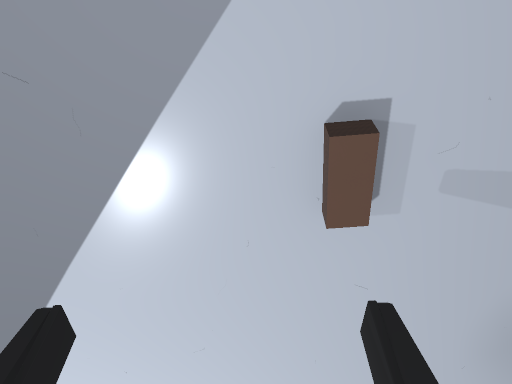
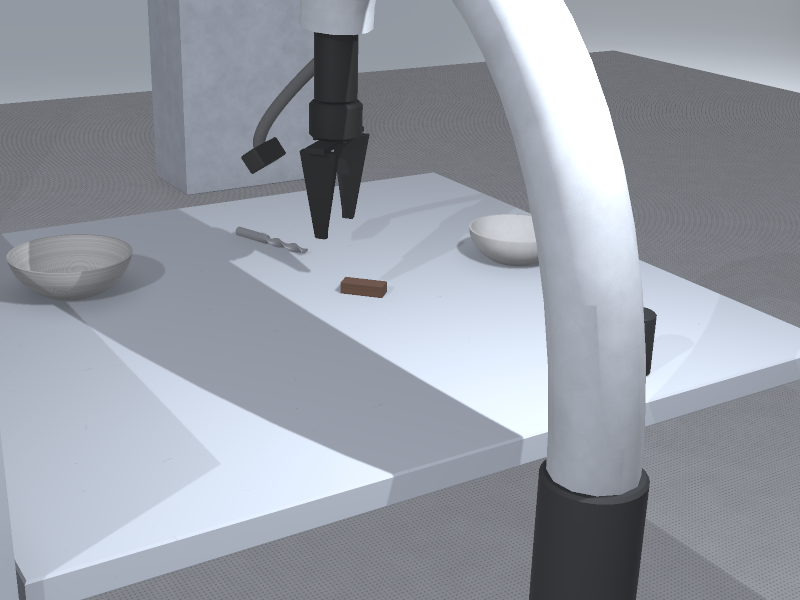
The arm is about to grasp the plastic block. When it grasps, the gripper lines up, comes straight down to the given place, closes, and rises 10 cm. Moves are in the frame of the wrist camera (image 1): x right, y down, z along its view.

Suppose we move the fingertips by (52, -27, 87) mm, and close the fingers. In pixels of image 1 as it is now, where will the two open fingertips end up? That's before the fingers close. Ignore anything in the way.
(265, 204) and (418, 202)

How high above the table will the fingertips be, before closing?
9 mm

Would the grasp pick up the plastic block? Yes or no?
Yes

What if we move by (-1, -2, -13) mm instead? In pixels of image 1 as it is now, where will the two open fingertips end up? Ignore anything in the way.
(36, 328) and (375, 323)

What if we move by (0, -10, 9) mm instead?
(85, 274) and (354, 270)
